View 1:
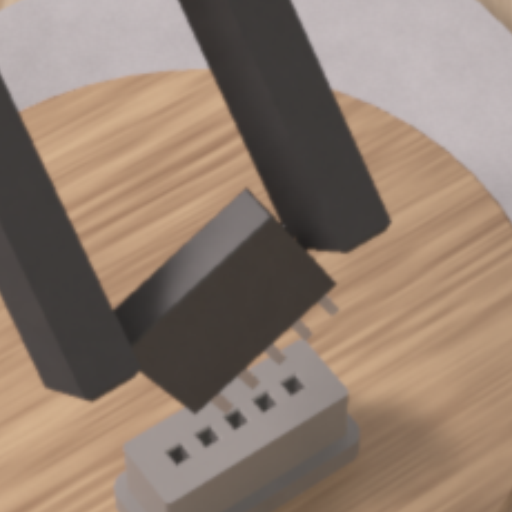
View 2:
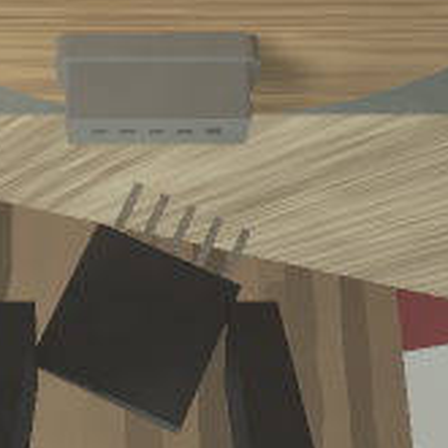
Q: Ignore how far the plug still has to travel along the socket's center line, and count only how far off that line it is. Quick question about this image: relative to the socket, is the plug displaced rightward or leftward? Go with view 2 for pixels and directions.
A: It's displaced rightward.

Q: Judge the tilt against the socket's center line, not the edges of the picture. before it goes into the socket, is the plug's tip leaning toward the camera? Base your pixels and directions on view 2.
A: no

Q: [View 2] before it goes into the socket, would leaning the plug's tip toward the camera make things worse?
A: no

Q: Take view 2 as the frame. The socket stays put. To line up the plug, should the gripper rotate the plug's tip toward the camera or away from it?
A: Rotate the tip 1.8° toward the camera.

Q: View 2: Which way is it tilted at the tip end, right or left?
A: right

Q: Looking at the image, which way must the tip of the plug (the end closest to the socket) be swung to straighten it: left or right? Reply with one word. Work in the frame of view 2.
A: left

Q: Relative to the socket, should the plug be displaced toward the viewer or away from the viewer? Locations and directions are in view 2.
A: Toward the viewer

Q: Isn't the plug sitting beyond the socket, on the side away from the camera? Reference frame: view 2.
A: Yes
